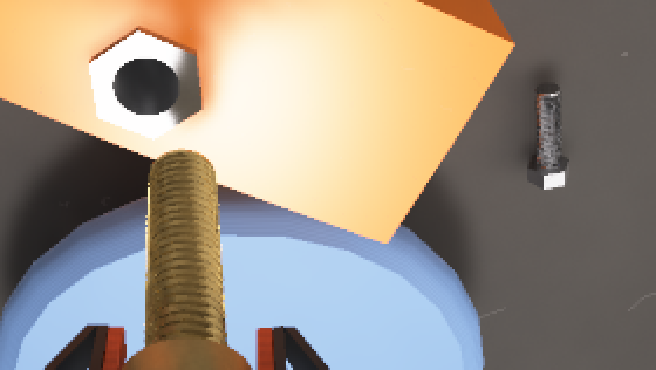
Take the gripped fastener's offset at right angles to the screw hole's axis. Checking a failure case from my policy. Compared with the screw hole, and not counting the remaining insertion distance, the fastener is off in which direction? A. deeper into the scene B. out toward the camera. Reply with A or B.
A
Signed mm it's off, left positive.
-7.9 mm
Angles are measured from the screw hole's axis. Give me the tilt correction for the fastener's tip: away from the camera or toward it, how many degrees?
Away from the camera, 3°
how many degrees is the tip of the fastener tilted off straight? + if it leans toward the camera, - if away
+3°
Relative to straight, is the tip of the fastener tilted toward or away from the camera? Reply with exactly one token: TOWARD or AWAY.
TOWARD
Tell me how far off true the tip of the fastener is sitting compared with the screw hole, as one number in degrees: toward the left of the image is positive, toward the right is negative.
3°
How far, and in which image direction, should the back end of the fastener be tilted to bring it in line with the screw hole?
3° to the left
